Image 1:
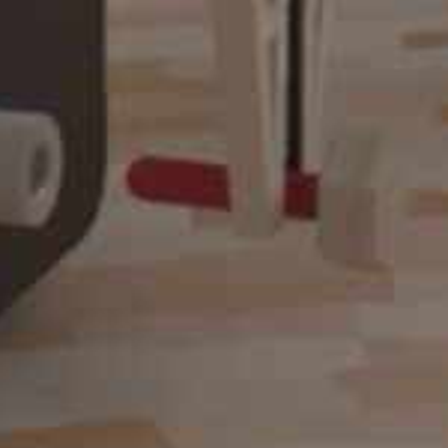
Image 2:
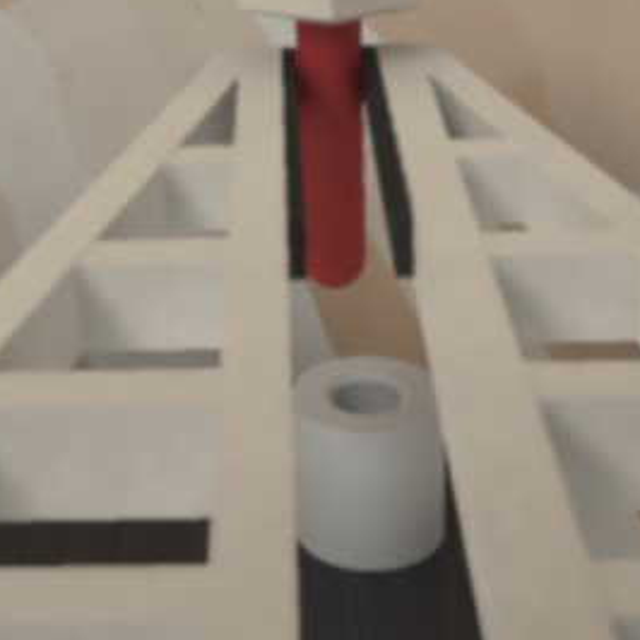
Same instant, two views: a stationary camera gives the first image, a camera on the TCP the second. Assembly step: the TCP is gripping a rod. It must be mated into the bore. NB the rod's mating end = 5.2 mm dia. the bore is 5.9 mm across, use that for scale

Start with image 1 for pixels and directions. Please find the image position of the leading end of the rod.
(126,176)
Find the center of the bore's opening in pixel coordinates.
(40,170)
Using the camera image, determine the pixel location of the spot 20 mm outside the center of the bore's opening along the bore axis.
(207,189)
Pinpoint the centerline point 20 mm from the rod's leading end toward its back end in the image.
(296,195)
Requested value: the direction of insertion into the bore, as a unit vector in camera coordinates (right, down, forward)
[-0.92, -0.06, 0.38]
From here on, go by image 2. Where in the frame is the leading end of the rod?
(334,284)
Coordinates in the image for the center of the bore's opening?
(366,393)
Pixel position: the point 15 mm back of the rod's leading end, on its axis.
(330,110)
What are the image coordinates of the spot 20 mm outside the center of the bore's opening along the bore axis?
(362,165)
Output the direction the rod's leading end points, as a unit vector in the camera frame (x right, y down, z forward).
[0.04, 0.97, 0.23]
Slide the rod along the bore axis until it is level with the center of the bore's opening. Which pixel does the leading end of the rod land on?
(337,391)
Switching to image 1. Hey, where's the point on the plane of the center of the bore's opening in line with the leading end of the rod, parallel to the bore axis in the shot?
(48,167)
